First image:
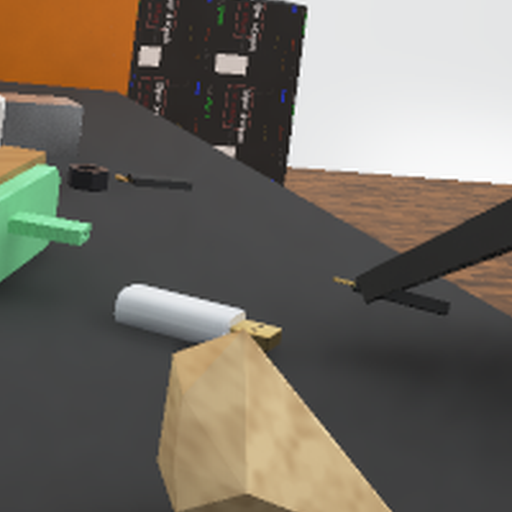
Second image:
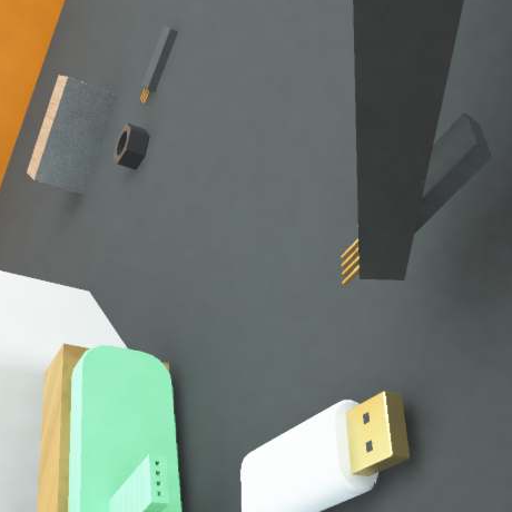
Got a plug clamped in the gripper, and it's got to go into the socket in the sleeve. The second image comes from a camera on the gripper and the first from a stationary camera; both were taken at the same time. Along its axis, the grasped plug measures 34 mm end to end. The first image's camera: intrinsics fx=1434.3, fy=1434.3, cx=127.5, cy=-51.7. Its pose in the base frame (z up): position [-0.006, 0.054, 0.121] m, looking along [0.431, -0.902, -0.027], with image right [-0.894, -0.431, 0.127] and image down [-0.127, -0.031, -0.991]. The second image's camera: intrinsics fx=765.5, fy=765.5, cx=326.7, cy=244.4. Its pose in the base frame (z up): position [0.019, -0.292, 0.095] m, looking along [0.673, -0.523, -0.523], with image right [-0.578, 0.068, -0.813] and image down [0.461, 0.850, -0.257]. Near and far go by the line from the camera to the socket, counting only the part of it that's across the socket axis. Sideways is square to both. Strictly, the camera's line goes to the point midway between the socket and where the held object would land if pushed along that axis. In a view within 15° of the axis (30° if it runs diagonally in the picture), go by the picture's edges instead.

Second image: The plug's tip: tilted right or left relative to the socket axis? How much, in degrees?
Left, 2°
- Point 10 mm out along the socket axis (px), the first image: [116, 240]
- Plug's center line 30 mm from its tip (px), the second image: [460, 151]

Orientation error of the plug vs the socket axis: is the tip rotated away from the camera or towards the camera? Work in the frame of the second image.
Towards

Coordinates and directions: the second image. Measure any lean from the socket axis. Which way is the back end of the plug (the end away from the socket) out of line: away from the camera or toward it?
Away from the camera
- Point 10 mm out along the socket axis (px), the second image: [178, 456]
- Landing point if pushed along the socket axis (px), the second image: [158, 478]
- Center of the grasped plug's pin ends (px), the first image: [333, 278]

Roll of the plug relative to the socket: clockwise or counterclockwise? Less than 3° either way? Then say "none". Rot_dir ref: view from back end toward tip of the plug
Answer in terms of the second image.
Clockwise
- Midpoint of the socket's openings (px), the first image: [85, 234]
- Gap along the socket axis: 76 mm
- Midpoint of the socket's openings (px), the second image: [158, 478]
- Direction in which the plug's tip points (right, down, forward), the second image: [-0.61, 0.65, 0.45]
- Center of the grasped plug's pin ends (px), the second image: [343, 270]
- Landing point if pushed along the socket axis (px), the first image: [85, 234]
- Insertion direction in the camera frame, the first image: [-0.97, -0.13, 0.21]
